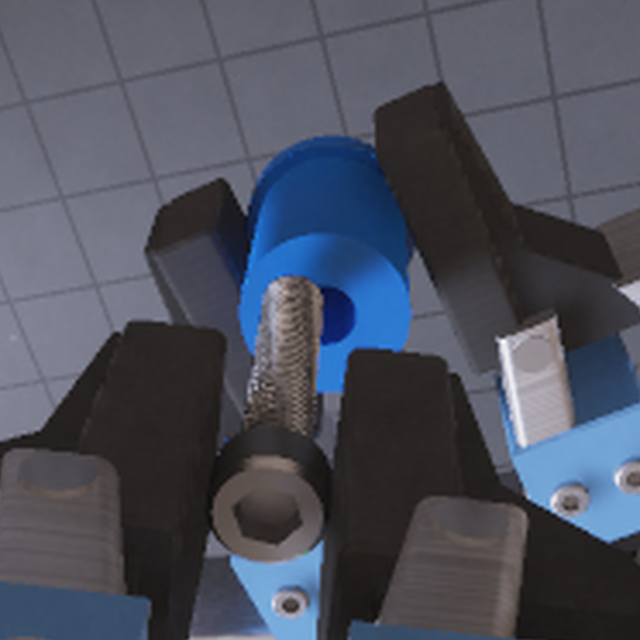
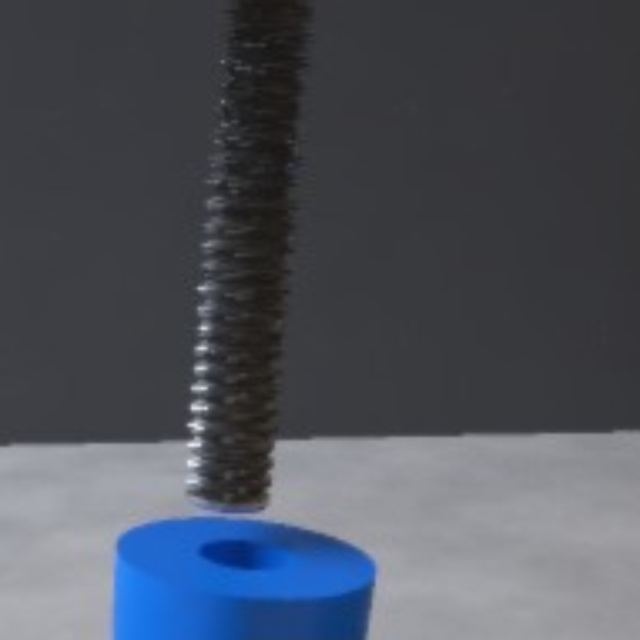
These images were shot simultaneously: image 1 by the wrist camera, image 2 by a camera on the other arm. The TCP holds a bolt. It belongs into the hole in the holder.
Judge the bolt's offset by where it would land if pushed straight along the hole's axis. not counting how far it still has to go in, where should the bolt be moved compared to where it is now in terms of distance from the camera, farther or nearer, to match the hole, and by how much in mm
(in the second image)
nearer, 3.7 mm
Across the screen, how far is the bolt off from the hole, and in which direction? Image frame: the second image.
1.6 mm to the left
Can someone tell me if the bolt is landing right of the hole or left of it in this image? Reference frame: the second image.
It's landing left of it.
